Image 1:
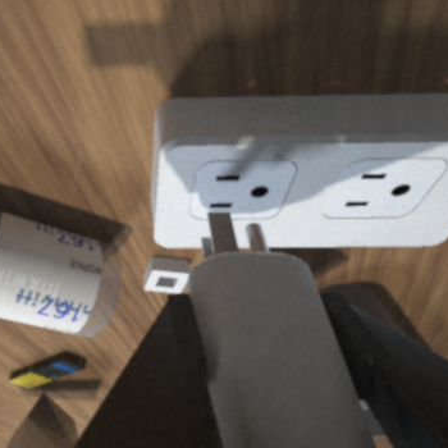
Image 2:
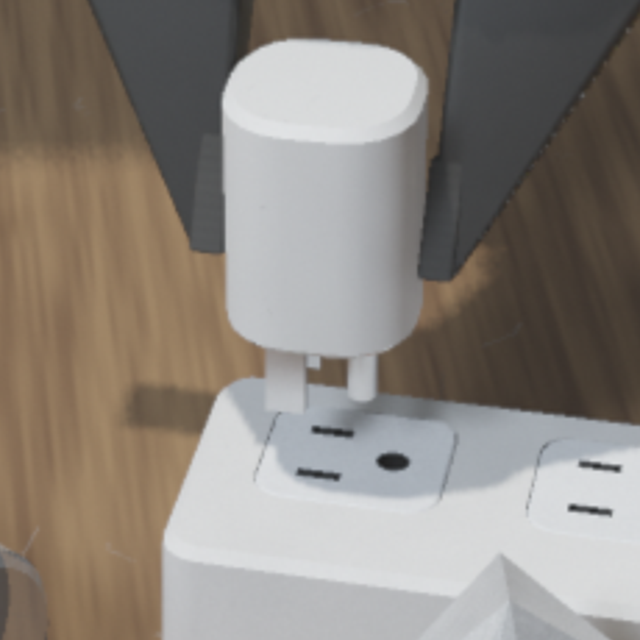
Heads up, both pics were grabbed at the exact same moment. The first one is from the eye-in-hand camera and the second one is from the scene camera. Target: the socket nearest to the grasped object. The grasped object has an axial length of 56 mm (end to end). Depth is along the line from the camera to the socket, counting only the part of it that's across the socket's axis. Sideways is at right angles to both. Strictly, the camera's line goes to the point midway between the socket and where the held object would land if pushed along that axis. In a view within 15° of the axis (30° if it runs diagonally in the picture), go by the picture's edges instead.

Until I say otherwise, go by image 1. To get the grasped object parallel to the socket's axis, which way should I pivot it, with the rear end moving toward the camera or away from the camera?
Toward
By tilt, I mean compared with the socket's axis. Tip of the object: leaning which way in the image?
Right
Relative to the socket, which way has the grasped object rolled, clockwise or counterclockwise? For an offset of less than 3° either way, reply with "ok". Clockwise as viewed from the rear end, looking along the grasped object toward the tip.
ok
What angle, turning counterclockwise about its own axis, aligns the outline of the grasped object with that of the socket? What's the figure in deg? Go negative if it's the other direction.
0
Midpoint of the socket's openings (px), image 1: [240, 192]
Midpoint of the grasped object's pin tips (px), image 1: [232, 225]
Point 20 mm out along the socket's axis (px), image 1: [259, 247]
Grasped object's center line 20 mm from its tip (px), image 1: [248, 294]
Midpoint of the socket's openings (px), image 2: [356, 457]
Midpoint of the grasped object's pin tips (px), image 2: [325, 391]
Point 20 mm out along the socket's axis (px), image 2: [362, 350]
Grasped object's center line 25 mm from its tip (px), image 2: [325, 257]
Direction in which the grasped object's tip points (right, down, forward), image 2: [0.02, 0.75, 0.66]
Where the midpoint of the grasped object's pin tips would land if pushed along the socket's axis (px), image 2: [323, 455]
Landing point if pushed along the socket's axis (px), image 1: [223, 194]
